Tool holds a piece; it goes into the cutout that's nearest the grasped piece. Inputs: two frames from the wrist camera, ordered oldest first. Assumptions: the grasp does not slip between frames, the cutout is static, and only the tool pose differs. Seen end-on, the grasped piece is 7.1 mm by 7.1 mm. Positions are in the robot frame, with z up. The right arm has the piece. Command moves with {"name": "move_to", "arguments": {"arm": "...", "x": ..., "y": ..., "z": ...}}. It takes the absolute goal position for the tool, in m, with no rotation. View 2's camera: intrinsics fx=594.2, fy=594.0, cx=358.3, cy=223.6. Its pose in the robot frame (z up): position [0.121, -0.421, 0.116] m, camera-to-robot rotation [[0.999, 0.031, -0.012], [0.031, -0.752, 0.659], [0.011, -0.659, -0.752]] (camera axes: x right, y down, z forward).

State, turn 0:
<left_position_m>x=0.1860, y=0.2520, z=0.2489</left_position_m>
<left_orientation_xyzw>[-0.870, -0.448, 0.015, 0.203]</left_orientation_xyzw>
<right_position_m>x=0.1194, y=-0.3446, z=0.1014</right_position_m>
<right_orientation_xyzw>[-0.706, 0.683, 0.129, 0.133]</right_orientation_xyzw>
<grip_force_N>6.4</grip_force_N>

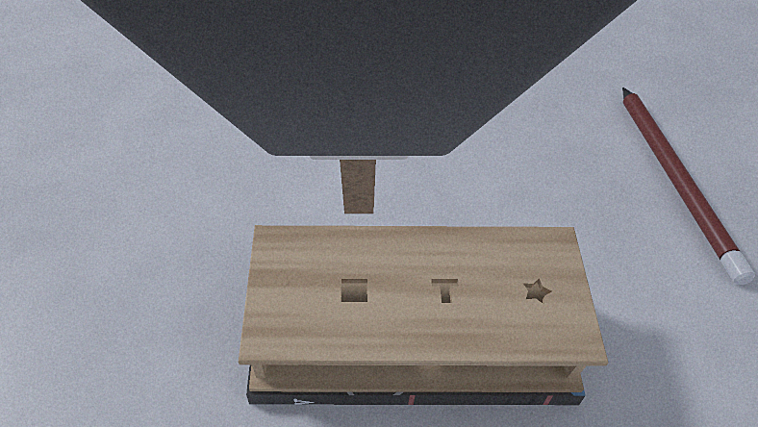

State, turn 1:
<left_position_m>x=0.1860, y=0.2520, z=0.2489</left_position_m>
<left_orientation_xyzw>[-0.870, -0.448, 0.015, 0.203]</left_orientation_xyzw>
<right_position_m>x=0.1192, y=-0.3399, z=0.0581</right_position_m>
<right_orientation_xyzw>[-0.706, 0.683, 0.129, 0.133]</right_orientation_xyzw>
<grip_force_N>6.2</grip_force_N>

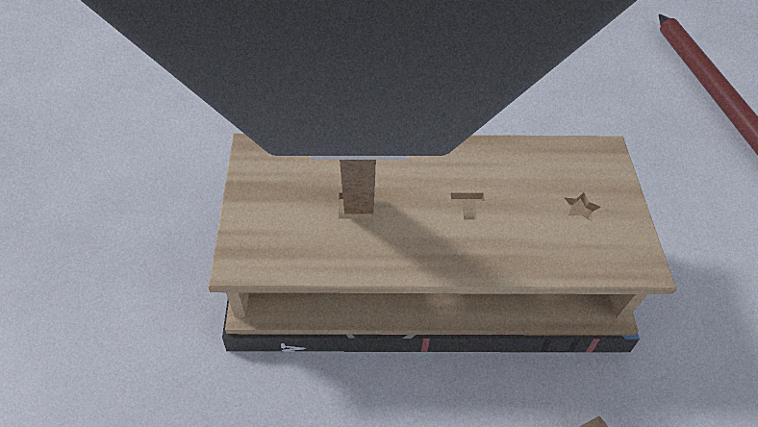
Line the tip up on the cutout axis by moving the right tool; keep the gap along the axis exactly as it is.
{"name": "move_to", "arguments": {"arm": "right", "x": 0.1183, "y": -0.3399, "z": 0.0581}}
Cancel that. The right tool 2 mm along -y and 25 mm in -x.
{"name": "move_to", "arguments": {"arm": "right", "x": 0.0942, "y": -0.3419, "z": 0.0581}}
